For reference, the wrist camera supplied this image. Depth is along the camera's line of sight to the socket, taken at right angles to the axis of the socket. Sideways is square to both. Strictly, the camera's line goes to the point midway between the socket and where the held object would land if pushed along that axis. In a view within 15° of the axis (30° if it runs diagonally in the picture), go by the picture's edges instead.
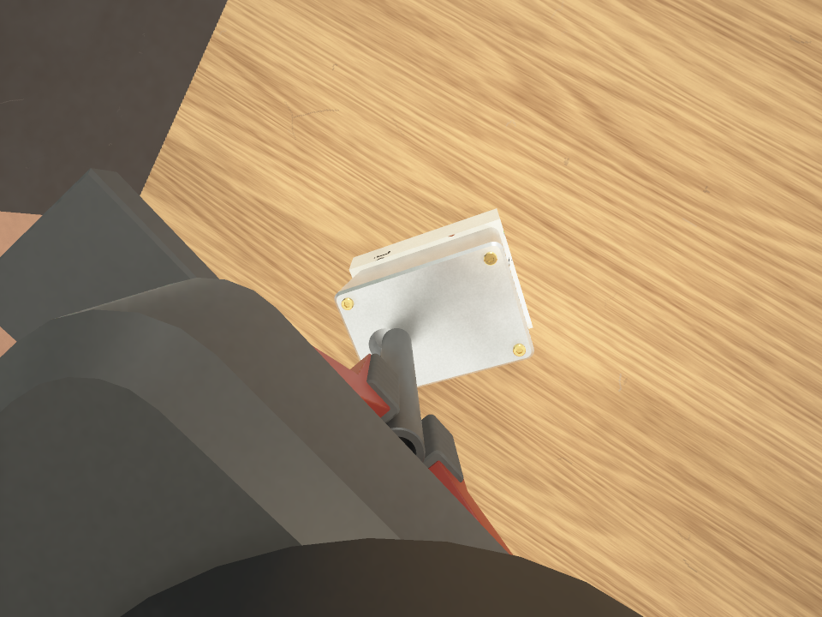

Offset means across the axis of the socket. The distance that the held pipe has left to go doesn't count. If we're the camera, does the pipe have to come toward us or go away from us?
away from us
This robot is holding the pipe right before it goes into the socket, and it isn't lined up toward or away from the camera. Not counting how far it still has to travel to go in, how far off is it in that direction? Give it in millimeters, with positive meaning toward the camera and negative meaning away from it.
+4.4 mm
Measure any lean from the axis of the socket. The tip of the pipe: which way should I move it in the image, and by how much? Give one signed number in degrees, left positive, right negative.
-6.3°
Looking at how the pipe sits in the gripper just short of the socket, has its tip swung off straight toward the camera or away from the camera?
Its tip has swung 10.5° away from the camera.
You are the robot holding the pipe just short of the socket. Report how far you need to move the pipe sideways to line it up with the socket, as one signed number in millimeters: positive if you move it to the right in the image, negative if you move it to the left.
-3.1 mm
